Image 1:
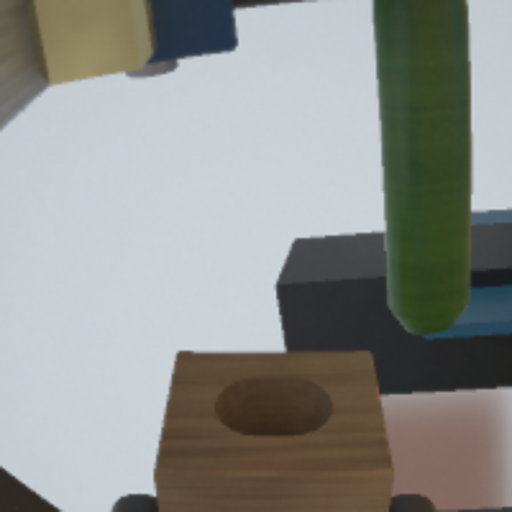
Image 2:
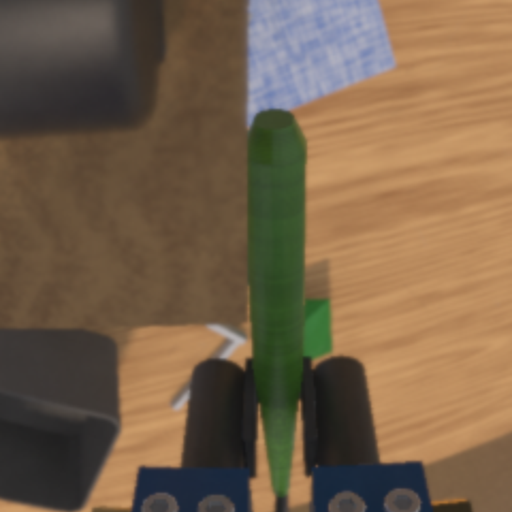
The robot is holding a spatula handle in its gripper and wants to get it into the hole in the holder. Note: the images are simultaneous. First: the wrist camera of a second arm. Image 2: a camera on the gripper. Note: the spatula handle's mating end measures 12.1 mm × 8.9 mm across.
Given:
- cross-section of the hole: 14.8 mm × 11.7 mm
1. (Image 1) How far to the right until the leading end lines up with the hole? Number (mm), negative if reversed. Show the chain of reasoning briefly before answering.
Leading end at (428, 324), hole at (273, 405)
Gap along the axis ≈ 0.5 mm
Pushed straight in, it lands at (428, 327)
Its miss has a component of 146.6 px to the right
Scale that way ≈ 7.33 px/mm
Offset = 146.6 / 7.33 = 20.0 mm
=> -20.0

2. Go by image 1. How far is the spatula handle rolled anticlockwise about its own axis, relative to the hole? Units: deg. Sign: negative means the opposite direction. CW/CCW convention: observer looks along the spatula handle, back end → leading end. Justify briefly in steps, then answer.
Across its leading end, its midline runs from (405, 328) to (451, 320)
Matched to the hole, that would run from (404, 326) to (452, 322)
So it's rolled about 9° anticlockwise
=> 9

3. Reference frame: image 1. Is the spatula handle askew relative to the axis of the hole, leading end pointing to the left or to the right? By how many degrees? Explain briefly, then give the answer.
Leading end at (428, 324)
30 mm back along its center line: (426, 126)
If it were straight, that would be at (452, 128)
The difference has a component of 25.8 px to the left
At about 7.68 px/mm, that's 25.8 / 7.68 = 3.4 mm
Its back end leans asin(3.4 / 30) = 7° that way, so its leading end points to the right
=> 7° right

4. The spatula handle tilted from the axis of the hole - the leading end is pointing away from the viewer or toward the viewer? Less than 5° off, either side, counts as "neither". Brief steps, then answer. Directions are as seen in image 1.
If it were straight, the spatula handle would be seen about 58° from end-on
It's seen about 59° from end-on
Its back end leans 59 - 58 = 1° away from the viewer, so its leading end points toward the viewer
=> neither

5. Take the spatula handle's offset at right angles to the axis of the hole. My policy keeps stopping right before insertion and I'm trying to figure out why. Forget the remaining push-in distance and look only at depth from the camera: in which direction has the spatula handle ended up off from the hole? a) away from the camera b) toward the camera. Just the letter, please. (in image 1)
a

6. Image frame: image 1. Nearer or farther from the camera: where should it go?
nearer

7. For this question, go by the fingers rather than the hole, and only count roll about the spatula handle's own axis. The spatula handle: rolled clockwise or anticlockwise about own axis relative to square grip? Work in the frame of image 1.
anticlockwise
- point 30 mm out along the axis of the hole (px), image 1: (273, 177)
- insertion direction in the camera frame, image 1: [0.00, 0.84, 0.55]
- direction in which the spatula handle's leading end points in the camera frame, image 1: [0.11, 0.85, 0.51]
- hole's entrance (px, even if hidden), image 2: (121, 228)
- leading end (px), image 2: (273, 118)
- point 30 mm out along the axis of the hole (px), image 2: (154, 396)
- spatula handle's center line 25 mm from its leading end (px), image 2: (276, 267)
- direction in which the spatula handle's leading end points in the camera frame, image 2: [-0.01, -0.85, -0.53]
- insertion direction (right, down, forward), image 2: [0.03, -0.79, -0.61]
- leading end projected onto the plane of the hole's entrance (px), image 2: (274, 115)

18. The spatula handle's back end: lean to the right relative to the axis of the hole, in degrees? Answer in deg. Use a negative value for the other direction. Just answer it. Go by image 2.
2

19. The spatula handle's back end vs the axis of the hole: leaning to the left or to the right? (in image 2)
right

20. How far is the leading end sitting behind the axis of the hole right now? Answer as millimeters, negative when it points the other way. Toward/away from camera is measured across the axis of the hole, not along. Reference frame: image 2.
22.4

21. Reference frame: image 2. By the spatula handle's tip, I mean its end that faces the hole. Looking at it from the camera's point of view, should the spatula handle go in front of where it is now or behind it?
front
